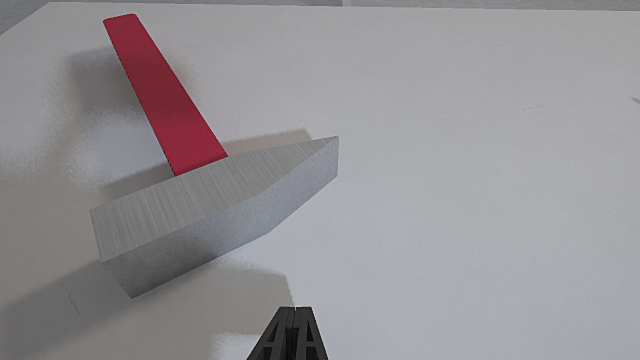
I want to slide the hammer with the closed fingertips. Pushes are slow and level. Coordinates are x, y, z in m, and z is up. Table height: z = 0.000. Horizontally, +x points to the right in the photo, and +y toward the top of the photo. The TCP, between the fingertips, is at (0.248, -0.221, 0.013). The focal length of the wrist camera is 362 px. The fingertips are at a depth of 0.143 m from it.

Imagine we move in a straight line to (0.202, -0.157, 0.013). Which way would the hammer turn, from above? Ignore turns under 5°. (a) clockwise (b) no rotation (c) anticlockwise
b

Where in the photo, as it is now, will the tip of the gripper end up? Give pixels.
(212, 202)

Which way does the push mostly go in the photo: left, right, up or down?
up

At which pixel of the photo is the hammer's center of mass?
(206, 191)

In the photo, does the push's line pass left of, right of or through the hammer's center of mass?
Through it

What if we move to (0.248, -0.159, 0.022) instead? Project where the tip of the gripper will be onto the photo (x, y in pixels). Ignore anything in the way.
(300, 193)

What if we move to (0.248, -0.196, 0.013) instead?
(299, 271)
